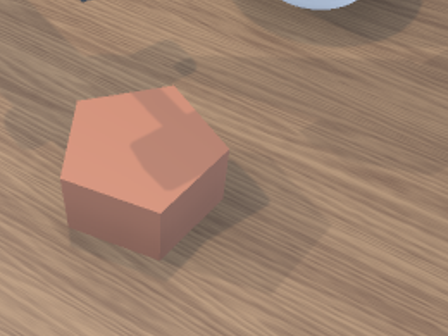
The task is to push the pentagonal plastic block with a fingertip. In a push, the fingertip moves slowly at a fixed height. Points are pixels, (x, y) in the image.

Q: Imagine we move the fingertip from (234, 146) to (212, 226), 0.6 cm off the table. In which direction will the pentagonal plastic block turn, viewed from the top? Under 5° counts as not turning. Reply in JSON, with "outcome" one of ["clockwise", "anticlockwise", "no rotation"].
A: {"outcome": "clockwise"}
